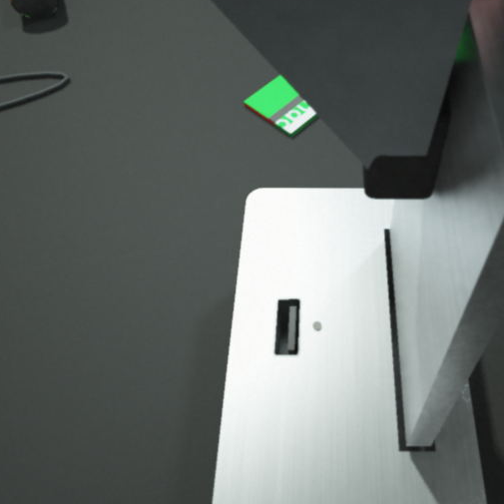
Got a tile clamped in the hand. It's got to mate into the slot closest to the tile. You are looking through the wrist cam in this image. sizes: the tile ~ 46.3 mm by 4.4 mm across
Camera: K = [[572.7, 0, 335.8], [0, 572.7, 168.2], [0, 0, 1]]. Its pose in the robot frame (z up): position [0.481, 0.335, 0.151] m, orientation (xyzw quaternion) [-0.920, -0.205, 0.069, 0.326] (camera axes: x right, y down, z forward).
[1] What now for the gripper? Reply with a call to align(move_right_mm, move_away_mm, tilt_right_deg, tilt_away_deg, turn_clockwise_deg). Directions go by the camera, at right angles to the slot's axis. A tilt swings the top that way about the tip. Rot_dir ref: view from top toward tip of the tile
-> align(-0.2, 0.8, 0, 0, 0)

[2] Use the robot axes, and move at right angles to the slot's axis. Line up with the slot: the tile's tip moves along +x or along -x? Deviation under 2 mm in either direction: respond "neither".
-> neither

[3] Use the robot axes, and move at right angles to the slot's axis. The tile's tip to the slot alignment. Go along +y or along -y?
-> +y

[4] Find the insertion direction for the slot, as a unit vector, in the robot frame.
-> [0.00, 0.00, -1.00]

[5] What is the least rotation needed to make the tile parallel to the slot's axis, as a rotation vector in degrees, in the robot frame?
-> [0, 0, 0]
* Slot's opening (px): (406, 325)
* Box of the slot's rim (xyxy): [383, 228, 436, 451]
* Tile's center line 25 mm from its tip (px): (423, 264)
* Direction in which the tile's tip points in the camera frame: [-0.01, 0.63, 0.78]
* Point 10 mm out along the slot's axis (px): (411, 304)
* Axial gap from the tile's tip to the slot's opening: 2.3 mm
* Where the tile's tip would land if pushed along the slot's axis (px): (406, 329)
